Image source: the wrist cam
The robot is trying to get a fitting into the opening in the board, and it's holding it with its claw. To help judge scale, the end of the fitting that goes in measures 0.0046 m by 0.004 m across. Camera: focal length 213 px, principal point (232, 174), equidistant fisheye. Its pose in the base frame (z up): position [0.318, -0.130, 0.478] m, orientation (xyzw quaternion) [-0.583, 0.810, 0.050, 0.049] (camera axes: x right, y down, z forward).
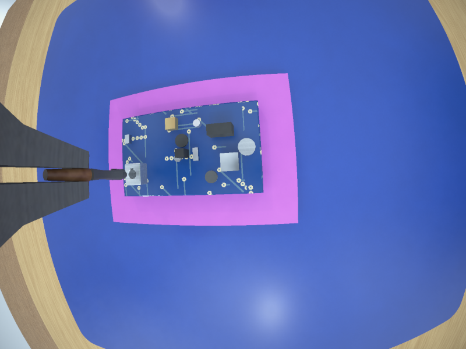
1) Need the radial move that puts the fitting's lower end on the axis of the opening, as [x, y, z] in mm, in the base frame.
[-0.2, -1.2, 0.0]

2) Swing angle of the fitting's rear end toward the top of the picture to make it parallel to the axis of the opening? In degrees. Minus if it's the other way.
-2

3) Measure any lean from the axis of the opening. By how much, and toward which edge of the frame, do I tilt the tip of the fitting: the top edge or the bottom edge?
2° toward the top edge

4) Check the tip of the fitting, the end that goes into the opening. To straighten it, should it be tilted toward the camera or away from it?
Away from it

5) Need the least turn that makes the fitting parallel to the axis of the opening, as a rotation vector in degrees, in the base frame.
[7, -4, 0]

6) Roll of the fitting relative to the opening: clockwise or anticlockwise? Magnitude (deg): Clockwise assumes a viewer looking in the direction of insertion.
Unclear from this view: probably between 5° clockwise and 26° anticlockwise. I'd look again from closer, or from another side.

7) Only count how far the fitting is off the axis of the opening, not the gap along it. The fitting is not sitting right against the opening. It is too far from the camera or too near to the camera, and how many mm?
Too far from the camera, by 1 mm.

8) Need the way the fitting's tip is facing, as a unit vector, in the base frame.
[-0.07, -0.12, -0.99]
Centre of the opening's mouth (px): (132, 174)
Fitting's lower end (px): (125, 174)
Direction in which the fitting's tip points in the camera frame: [0.27, 0.00, 0.96]
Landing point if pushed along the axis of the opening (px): (130, 174)
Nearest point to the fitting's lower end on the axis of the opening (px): (127, 174)
